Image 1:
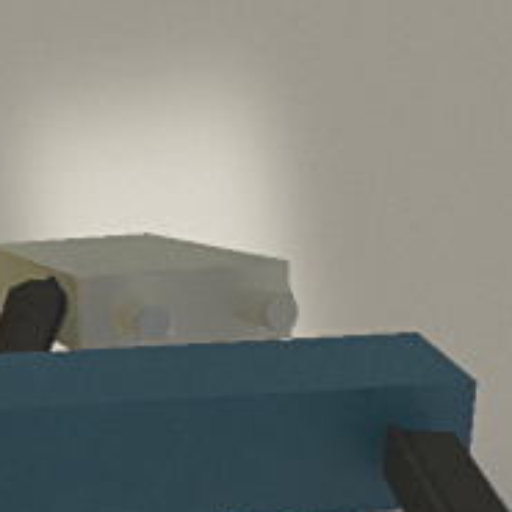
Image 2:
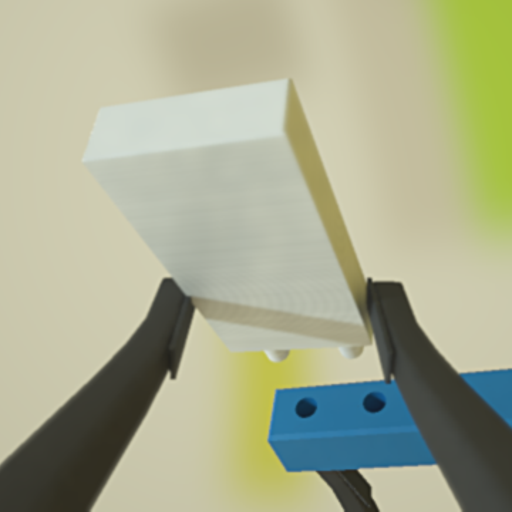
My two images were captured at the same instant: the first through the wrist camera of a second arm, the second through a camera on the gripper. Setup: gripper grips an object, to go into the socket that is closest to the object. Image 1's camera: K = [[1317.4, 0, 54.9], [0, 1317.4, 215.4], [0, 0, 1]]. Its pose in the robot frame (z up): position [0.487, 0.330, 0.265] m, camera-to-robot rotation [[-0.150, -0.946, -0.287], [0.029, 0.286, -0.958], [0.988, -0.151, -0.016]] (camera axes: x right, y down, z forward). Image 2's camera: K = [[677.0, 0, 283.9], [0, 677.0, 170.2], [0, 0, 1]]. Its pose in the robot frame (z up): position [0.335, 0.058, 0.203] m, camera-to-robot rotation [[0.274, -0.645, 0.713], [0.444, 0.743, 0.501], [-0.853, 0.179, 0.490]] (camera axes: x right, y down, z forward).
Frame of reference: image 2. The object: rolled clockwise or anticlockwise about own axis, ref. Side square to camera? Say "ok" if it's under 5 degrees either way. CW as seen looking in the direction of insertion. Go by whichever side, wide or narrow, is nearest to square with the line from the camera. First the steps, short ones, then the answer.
Across its tip, its midline runs from [268, 352] to [363, 348]
Square to the camera, that would run from [272, 375] to [357, 325]
So it's rolled about 30° clockwise
Answer: clockwise
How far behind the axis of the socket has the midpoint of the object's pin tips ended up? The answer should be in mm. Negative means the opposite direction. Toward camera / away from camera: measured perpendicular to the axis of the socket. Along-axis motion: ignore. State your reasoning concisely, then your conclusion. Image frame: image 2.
Image 2: tip at [315, 350], socket at [339, 404]
Image 1: tip at [219, 319], socket at [261, 391]
Let g be the gap along the axis, d the offset away from image 2's camera, and s the offset to the right in image 2
s ≈ 0.5 mm
In image 2 it looks 13.0 mm out along the axis: 0.6 g + 0.8 d = 13.0
In image 1 it looks 1.5 mm across the axis (right is positive): 0.9 d - 0.43 s = 1.5
Solving: g = 19.1 mm, d = 1.9 mm
Answer: 1.9
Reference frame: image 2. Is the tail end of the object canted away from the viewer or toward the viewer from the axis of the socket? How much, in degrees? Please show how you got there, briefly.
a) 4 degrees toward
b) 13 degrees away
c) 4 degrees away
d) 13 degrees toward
If it were straight, the object would be seen about 41° from end-on
It's seen about 28° from end-on
Its tail end leans 41 - 28 = 13° toward the viewer, so its tip points away from the viewer
Answer: d
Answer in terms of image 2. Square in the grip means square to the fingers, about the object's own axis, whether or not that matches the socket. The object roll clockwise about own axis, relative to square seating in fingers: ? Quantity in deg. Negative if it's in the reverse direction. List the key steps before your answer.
Across its tip, its midline runs from [268, 352] to [363, 348]
Square in the fingers, that would run from [268, 355] to [363, 345]
So it's rolled about 4° clockwise
Answer: 4
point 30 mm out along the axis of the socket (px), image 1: [194, 306]
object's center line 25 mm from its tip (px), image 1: [159, 298]
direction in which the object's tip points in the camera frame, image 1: [0.23, 0.05, -0.97]
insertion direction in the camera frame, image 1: [0.16, 0.26, -0.95]
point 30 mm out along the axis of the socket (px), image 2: [301, 327]
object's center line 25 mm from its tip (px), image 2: [286, 298]
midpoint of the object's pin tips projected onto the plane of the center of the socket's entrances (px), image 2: [338, 397]
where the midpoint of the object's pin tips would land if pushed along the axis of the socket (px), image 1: [265, 375]
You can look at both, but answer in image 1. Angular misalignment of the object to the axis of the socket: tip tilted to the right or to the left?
right
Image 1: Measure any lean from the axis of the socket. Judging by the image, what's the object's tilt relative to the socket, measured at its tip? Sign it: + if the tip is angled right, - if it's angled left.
5°
